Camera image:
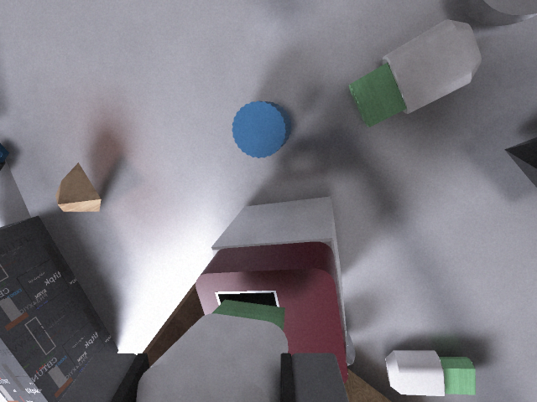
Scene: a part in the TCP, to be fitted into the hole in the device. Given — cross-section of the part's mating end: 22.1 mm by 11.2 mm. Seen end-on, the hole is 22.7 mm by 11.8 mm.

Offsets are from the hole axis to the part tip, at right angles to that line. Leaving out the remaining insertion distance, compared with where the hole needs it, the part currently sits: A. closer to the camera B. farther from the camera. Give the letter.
A

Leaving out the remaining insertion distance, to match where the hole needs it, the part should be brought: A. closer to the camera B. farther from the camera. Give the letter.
B

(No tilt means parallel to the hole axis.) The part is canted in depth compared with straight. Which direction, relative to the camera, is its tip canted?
Away from the camera

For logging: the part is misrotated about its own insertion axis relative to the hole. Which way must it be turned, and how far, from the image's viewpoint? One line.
counterclockwise 11 degrees

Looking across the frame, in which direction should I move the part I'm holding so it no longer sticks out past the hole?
To the left.
